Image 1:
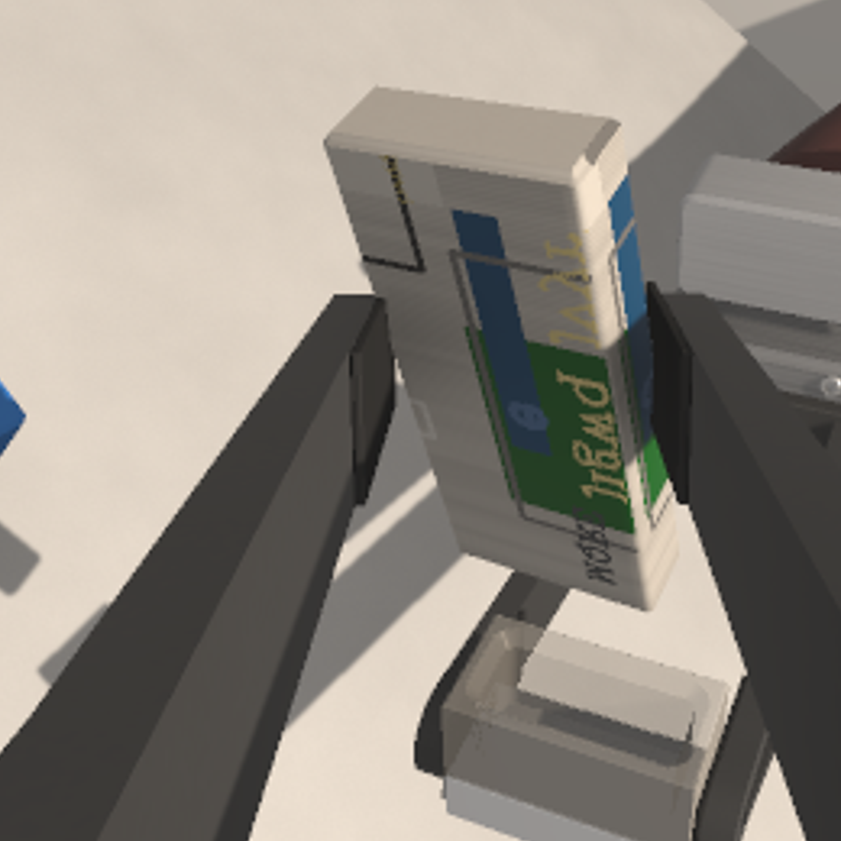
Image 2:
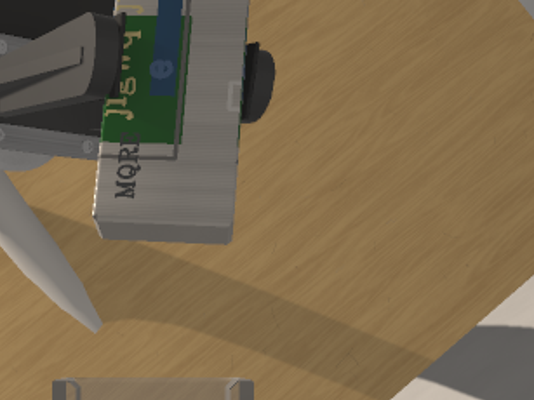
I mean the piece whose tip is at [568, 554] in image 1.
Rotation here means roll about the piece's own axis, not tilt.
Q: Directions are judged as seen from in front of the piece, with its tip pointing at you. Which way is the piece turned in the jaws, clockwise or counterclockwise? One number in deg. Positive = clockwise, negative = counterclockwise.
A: -27
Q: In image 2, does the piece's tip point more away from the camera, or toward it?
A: Toward
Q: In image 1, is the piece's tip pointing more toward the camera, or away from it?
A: Away
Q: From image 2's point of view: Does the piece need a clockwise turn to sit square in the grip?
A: Yes
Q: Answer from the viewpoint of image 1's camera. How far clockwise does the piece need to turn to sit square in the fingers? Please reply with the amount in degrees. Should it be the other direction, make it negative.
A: -27
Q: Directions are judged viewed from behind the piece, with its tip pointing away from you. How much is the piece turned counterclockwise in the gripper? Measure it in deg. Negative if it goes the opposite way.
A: -27
